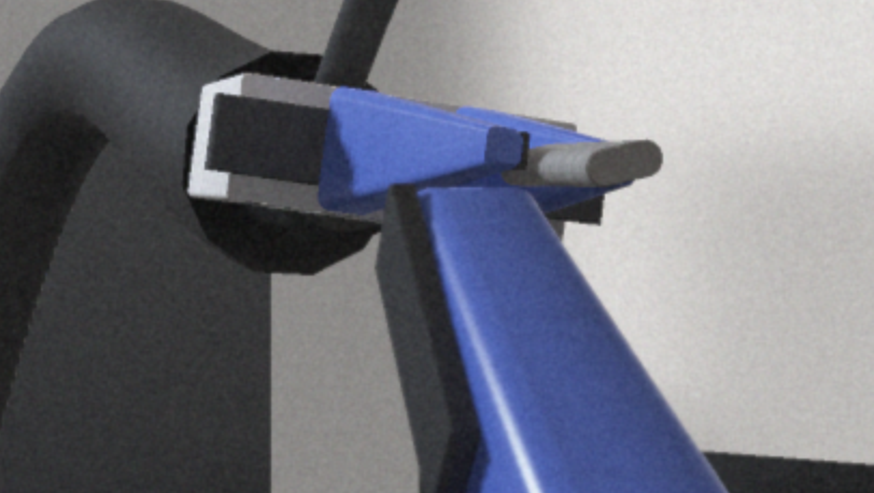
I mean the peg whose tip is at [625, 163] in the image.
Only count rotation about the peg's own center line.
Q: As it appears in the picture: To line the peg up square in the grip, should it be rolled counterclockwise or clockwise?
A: clockwise
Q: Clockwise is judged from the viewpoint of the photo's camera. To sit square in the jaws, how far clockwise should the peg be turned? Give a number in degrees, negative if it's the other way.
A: +20
